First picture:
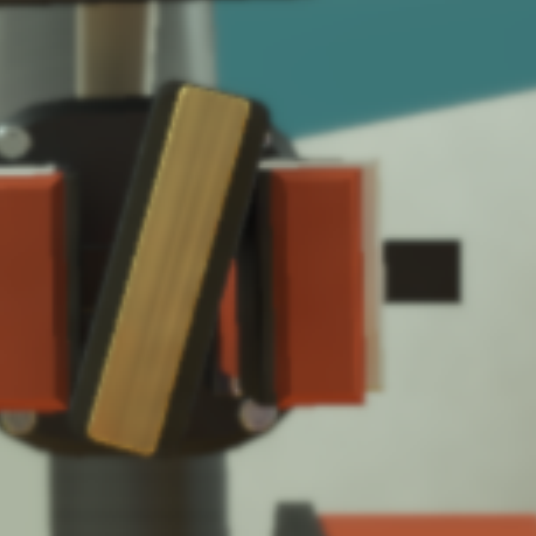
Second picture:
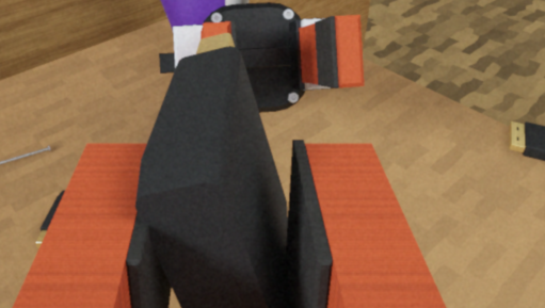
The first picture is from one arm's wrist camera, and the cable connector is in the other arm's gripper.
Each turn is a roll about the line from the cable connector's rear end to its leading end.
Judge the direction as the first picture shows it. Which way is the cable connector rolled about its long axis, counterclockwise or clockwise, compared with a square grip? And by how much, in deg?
16° clockwise
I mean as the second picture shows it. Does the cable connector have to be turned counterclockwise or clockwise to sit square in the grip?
clockwise
